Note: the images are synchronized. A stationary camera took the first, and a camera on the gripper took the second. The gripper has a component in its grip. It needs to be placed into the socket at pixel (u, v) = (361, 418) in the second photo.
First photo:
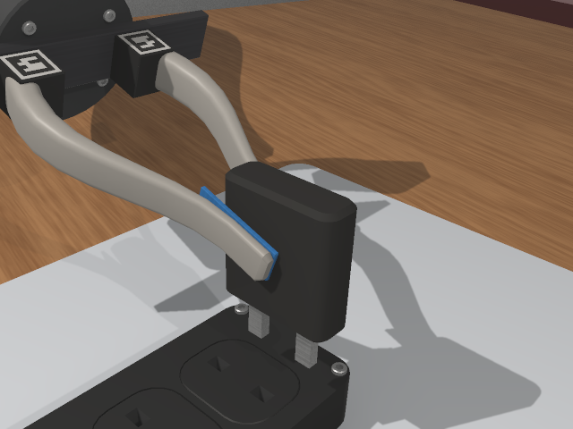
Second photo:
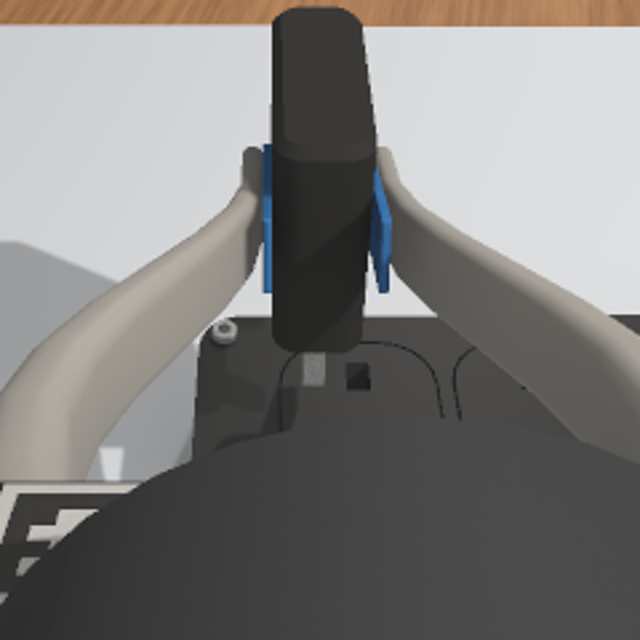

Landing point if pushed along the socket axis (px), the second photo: [309, 379]
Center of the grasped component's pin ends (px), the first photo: [281, 347]
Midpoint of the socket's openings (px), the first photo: [239, 378]
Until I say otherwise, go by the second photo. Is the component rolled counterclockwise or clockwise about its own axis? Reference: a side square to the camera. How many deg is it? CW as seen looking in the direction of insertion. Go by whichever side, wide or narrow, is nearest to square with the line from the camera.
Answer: Counterclockwise, 3°
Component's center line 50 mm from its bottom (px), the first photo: [287, 222]
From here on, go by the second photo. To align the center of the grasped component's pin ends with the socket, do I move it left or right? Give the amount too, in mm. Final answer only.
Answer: Right, 11.0 mm
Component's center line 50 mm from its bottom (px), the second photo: [318, 132]
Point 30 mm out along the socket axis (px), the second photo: [369, 313]
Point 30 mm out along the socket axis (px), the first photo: [240, 310]
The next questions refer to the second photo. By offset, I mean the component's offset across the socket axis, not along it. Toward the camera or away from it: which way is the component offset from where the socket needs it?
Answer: Away
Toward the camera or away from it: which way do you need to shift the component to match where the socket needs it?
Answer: Toward
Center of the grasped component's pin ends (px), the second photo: [311, 331]
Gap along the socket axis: 14.3 mm
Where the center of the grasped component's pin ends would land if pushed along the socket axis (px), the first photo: [279, 378]
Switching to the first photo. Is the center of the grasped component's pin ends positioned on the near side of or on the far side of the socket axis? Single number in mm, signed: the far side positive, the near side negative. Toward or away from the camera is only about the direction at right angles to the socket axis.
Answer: 0.5
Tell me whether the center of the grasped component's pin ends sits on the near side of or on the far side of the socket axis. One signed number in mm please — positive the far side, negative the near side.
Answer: 0.5
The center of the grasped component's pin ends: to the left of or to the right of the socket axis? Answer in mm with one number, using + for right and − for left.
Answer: 14.4
